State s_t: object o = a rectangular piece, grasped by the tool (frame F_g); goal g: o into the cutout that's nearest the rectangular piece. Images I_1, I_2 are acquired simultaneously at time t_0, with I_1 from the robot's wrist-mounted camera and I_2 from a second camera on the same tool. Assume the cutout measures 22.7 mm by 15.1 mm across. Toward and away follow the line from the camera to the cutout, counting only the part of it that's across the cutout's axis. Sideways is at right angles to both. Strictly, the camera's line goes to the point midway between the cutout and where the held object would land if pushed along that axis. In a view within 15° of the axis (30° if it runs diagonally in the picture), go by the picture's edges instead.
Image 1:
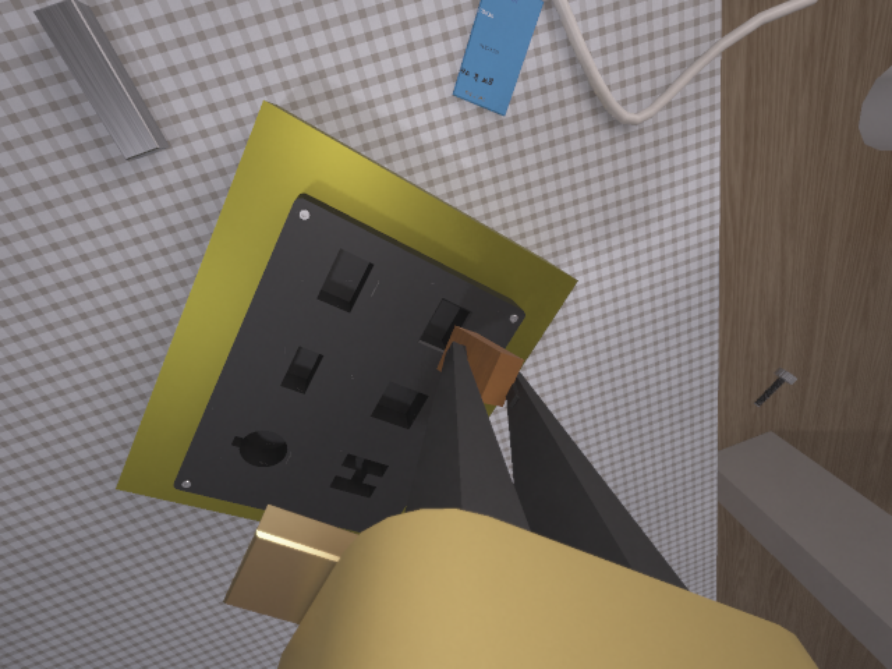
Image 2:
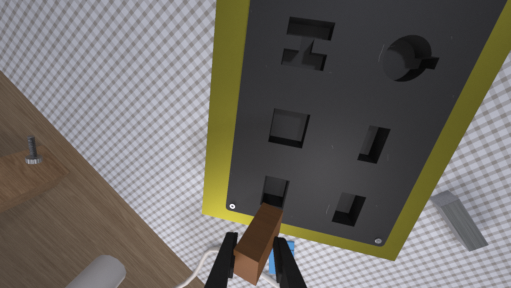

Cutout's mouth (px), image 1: (445, 327)
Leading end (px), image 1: (457, 350)
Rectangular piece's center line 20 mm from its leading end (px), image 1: (483, 368)
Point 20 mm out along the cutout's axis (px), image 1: (454, 344)
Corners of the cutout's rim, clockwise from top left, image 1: (443, 300), (470, 313), (447, 352), (420, 340)
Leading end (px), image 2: (271, 218)
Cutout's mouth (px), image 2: (274, 193)
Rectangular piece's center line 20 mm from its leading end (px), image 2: (256, 246)
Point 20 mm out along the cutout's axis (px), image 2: (271, 211)
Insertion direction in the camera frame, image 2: [0.16, -0.33, 0.93]
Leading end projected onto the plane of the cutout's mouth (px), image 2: (274, 193)
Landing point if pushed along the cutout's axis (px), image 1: (444, 326)
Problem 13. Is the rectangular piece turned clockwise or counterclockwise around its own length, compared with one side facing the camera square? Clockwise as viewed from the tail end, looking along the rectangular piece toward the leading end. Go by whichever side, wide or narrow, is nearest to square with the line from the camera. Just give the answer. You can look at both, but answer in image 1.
Counterclockwise
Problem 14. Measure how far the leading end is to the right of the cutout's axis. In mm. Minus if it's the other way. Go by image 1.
0
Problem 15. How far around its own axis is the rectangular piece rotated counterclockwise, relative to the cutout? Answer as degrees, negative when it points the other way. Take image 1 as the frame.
+2
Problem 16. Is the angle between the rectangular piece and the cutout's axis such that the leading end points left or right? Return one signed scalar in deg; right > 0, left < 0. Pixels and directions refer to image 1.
-18
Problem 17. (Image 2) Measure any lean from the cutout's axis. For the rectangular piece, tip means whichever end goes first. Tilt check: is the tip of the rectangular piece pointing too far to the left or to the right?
right
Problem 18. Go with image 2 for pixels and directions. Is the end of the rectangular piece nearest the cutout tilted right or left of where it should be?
right
